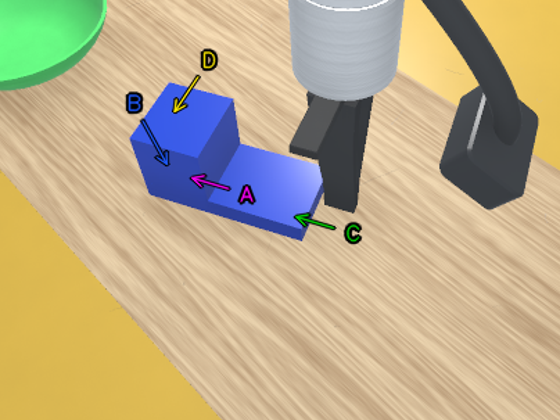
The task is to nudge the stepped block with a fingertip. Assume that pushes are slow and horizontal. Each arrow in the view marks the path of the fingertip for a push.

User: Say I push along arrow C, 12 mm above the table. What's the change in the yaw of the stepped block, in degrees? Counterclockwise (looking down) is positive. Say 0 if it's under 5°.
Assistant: 0
